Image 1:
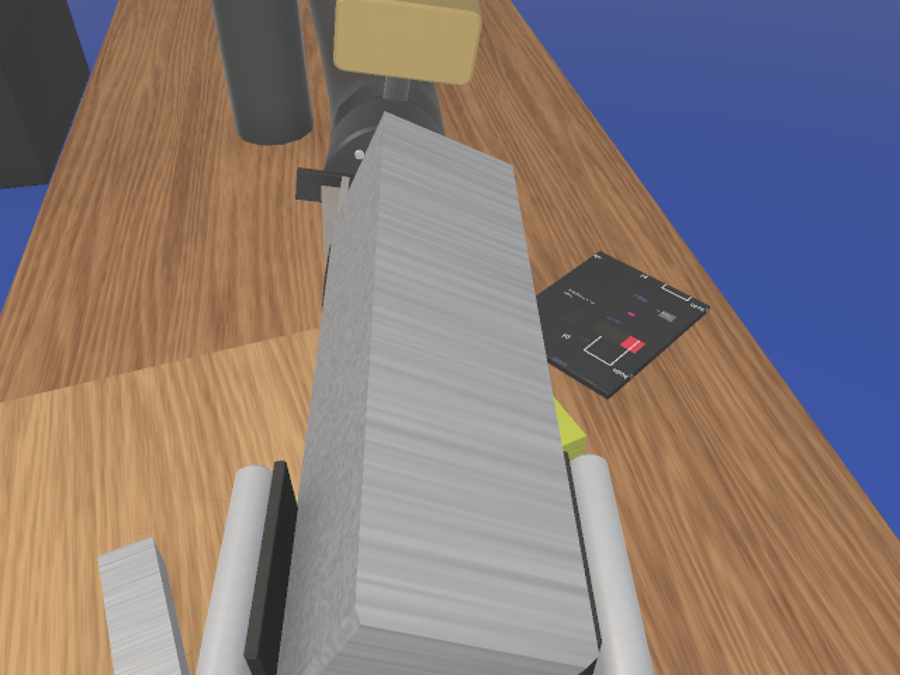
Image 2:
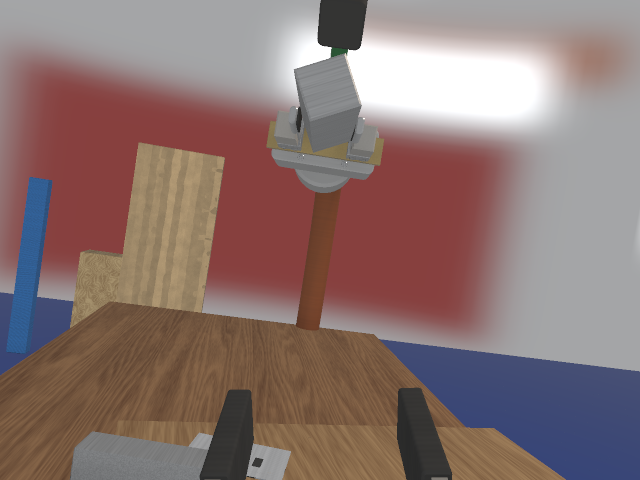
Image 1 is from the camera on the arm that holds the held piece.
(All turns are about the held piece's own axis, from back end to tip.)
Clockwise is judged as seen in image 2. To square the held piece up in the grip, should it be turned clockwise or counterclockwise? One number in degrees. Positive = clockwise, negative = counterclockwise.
26

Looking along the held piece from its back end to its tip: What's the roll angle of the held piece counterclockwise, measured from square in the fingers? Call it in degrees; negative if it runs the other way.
-26

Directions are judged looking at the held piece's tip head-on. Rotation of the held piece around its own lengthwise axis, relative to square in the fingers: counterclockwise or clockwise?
counterclockwise

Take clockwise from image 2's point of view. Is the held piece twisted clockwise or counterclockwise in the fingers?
counterclockwise
